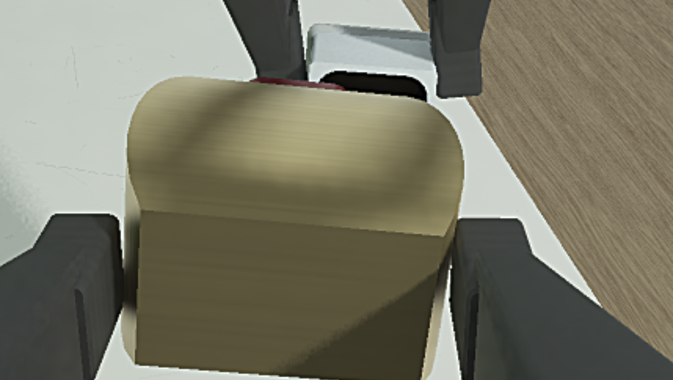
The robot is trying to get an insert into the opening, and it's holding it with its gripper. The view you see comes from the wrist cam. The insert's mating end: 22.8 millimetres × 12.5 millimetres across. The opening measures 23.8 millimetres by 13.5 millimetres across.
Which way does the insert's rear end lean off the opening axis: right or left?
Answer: Right
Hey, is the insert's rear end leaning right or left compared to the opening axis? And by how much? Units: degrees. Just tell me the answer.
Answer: 2° right
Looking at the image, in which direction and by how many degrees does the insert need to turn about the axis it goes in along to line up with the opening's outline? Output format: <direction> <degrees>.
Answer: counterclockwise 2
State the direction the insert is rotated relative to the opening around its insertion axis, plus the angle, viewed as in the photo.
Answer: clockwise, 2°
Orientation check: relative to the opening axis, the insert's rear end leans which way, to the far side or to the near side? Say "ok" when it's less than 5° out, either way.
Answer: ok
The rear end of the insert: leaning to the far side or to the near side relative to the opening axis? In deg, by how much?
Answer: 0°
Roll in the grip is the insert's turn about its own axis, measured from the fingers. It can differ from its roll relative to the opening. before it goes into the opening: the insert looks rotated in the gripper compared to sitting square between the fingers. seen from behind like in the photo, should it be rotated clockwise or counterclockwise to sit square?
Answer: counterclockwise
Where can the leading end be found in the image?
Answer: (295, 108)
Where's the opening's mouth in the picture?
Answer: (370, 103)
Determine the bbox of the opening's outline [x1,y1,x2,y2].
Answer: [314, 70, 427, 136]
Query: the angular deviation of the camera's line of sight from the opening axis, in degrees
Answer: 18
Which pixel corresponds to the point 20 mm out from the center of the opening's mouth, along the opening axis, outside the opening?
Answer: (372, 136)
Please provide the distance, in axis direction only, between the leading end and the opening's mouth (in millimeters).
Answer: 7.9
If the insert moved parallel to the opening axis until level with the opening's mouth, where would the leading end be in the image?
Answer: (297, 96)
